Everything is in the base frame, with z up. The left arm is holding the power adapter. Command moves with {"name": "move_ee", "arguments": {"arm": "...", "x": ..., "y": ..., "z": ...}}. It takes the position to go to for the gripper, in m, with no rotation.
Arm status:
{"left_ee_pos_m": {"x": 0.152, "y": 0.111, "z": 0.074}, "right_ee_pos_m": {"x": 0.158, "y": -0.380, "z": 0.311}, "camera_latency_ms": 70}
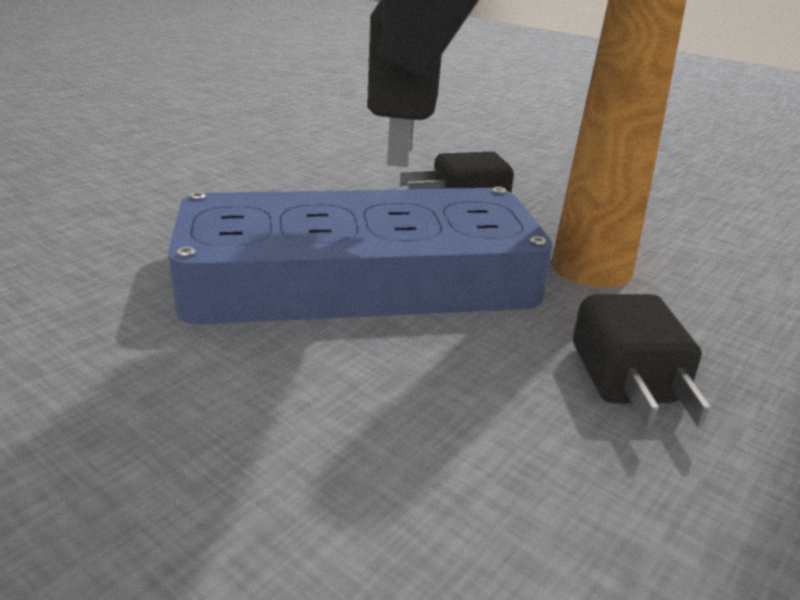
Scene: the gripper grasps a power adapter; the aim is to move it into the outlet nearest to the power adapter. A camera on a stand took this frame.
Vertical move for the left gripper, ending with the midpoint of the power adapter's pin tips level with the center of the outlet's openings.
{"name": "move_ee", "arguments": {"arm": "left", "x": 0.152, "y": 0.111, "z": 0.051}}
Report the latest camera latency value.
70 ms
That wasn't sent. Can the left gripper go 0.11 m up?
{"name": "move_ee", "arguments": {"arm": "left", "x": 0.152, "y": 0.111, "z": 0.184}}
